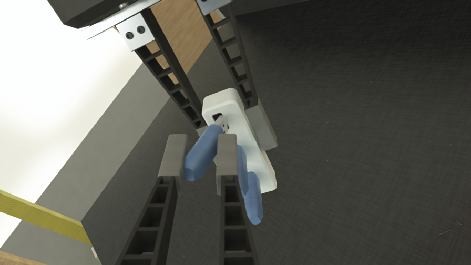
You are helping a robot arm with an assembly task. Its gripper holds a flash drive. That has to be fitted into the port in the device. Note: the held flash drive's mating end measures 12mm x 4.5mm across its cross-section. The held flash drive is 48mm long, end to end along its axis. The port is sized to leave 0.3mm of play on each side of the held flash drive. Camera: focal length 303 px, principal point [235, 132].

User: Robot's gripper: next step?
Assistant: Swing the flash drive's back end 21 deg to the right, pivoting on its tip. Roll it 19 deg anticlockwise, as seen from its back end. Move the flash drive 2.0 mm to the left. Then slide it straight in.
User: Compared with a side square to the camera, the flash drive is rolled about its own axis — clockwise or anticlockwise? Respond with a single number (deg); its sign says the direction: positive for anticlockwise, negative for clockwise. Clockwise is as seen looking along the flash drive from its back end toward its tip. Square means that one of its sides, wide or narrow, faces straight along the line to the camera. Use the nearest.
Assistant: 31
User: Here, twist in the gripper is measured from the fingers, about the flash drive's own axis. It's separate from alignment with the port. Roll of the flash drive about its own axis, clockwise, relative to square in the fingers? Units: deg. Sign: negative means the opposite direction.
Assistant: -3
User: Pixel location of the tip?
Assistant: [224, 123]
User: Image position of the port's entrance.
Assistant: [220, 122]
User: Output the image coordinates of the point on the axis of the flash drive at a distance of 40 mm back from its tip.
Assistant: [195, 164]
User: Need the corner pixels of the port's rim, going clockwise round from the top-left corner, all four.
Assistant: [212, 116], [220, 113], [228, 128], [221, 130]
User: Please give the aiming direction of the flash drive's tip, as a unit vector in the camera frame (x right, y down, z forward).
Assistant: [0.34, -0.56, 0.75]
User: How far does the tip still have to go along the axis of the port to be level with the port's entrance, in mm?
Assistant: 1.2 mm
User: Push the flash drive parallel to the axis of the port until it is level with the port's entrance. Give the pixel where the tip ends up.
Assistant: [224, 122]
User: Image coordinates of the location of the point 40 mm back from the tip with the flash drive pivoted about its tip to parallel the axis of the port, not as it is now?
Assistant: [223, 168]
